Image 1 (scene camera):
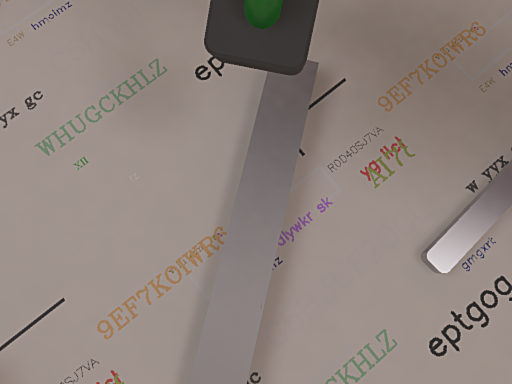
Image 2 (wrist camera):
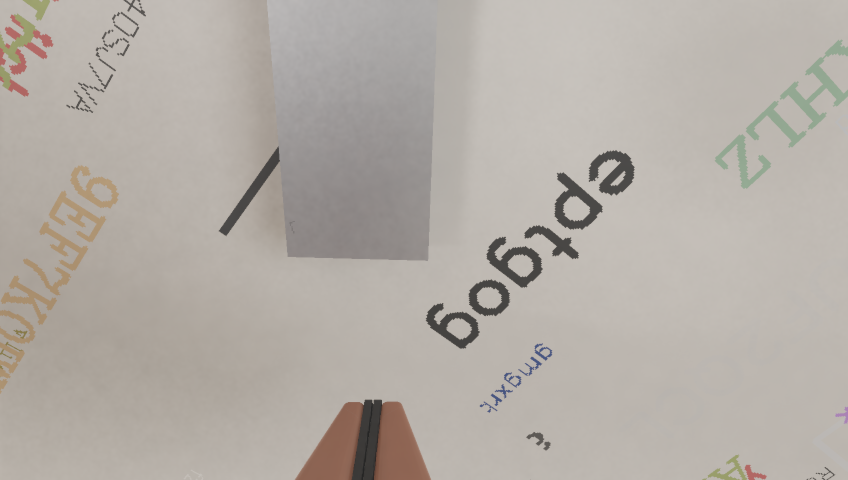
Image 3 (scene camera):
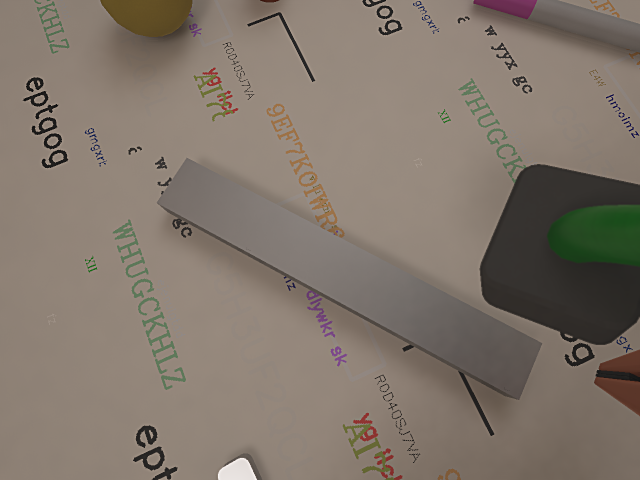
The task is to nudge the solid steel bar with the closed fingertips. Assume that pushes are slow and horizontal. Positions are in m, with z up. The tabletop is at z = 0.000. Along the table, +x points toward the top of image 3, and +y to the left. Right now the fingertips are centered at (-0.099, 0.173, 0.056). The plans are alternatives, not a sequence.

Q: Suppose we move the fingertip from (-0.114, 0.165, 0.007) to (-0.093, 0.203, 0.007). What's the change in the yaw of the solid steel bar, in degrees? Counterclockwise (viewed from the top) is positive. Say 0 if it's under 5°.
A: 0

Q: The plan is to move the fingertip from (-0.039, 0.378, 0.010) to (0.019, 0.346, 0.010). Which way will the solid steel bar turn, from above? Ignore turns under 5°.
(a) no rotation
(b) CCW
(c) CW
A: c

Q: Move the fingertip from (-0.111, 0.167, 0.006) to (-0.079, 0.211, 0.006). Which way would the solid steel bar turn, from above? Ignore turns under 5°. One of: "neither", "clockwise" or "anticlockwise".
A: neither

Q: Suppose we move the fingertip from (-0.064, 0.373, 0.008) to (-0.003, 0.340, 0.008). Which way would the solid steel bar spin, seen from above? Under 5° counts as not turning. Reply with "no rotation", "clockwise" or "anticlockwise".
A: clockwise

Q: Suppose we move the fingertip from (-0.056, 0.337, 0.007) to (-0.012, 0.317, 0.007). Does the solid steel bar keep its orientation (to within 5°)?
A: No

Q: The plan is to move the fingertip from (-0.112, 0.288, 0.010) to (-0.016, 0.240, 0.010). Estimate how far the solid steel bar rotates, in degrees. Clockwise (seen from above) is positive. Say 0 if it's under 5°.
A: -33

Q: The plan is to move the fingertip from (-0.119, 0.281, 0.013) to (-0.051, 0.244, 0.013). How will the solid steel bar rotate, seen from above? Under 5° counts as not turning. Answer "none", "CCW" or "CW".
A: CCW

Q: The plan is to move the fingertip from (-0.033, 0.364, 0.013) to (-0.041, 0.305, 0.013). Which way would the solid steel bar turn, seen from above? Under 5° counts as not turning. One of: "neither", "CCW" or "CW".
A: CW

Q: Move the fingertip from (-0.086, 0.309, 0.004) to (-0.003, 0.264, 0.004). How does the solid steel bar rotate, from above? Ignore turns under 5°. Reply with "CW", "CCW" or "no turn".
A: CCW

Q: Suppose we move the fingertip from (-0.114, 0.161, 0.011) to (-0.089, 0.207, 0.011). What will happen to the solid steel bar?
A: It slides along with almost no turn.
